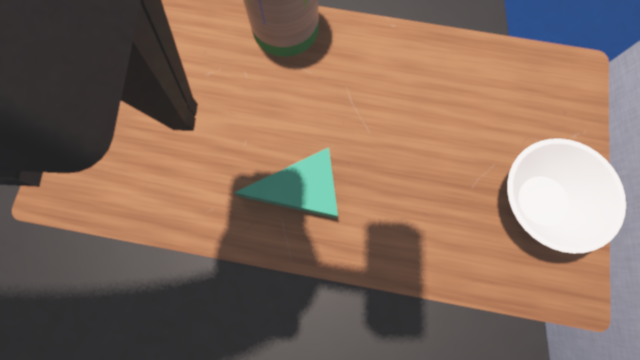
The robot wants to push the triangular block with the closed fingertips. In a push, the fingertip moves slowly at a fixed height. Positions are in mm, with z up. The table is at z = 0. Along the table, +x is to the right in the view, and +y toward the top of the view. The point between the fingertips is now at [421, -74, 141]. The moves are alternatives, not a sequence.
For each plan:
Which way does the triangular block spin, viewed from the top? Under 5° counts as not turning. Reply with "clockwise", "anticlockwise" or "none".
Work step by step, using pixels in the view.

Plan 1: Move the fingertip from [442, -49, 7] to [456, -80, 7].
Center of mass: [300, 186]
Path: [271, 154] to [287, 190]
Looking along the push, its line passes 11 mm right of the center of mass.
Pushing on the right turns it counterclockwise.
Answer: anticlockwise

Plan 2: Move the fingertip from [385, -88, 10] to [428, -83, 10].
Center of mass: [300, 186]
Path: [198, 198] to [251, 192]
The line of the push goes through the center of mass.
That leaves almost no lever to turn it.
Answer: none
